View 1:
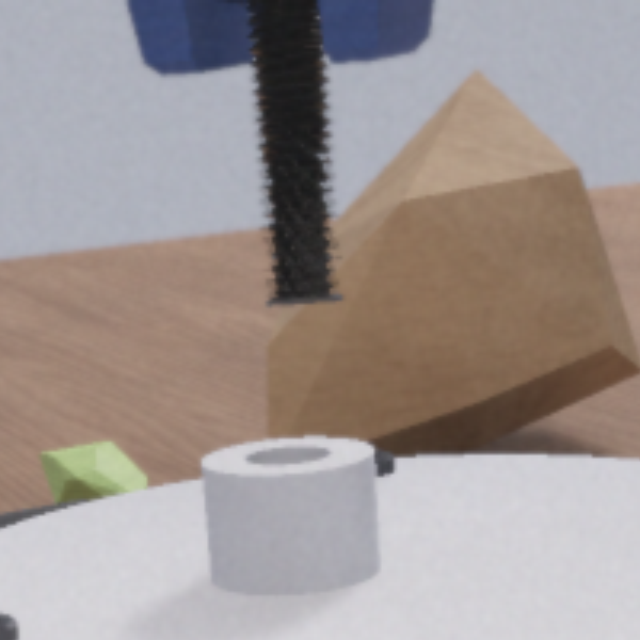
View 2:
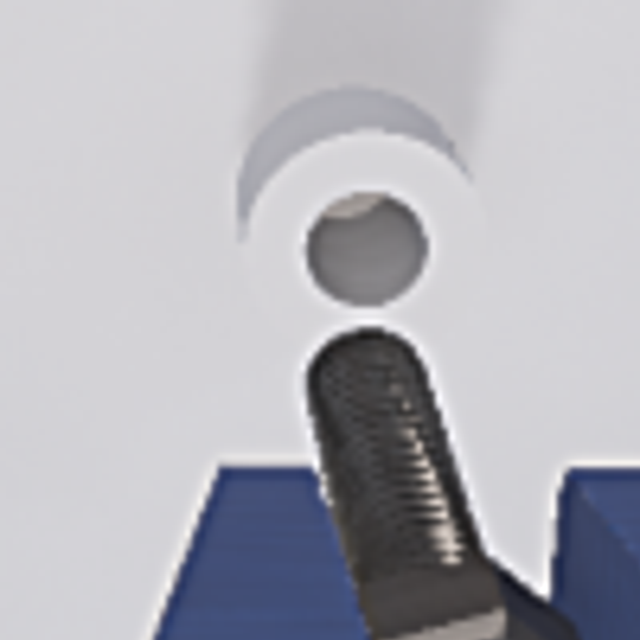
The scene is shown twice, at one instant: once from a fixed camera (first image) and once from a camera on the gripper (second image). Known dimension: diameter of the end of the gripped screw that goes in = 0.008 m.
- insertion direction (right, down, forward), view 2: [-0.01, -0.33, 0.94]
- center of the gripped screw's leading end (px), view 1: [304, 303]
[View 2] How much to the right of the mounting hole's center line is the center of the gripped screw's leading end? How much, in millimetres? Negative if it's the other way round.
-2.6
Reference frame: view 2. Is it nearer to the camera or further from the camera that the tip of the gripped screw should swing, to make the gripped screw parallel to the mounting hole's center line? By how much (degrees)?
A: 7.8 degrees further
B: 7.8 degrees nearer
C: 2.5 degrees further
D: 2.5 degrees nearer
A
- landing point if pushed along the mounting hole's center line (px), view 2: [342, 298]
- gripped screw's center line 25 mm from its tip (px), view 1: [287, 38]
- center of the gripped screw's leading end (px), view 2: [363, 377]
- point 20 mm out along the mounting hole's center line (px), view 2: [401, 358]
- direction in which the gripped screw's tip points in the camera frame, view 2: [-0.05, -0.45, 0.89]
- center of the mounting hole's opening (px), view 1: [287, 455]
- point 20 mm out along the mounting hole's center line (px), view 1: [273, 250]
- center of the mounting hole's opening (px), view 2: [366, 250]
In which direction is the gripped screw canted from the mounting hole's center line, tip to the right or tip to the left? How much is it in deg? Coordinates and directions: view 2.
left, 0.1 degrees
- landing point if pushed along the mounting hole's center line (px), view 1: [313, 447]
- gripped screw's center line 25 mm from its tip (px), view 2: [429, 616]
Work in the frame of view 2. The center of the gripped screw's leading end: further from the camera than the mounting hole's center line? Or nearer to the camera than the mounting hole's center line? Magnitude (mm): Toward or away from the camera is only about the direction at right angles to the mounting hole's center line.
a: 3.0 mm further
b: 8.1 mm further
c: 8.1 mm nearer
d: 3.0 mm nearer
a
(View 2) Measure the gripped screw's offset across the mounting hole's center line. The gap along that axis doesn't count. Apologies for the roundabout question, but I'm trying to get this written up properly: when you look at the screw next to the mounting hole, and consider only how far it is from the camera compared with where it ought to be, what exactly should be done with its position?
Move it closer to the camera
